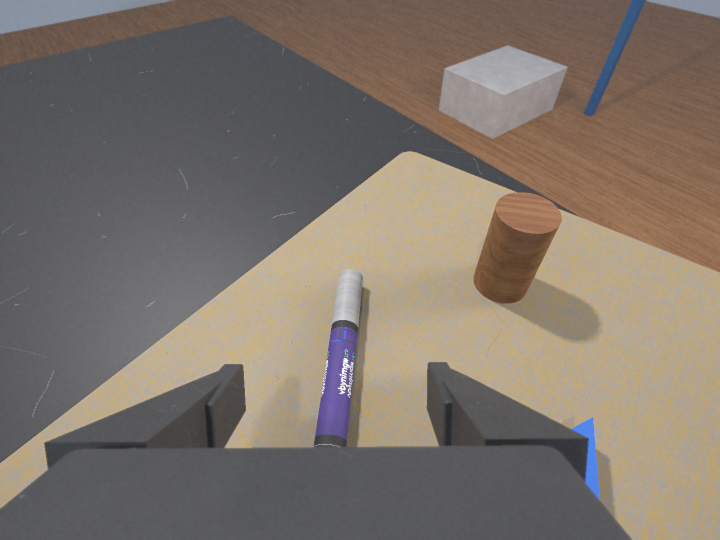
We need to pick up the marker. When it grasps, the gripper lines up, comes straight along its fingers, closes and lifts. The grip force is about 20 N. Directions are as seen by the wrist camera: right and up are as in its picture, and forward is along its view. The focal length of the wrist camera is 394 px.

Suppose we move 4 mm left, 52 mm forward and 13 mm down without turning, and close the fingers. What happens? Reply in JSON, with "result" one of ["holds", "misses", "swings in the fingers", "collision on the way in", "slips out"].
{"result": "slips out"}

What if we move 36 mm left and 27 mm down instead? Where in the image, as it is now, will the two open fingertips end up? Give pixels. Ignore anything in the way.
(148, 459) and (329, 458)

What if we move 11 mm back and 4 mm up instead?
(234, 387) and (431, 385)
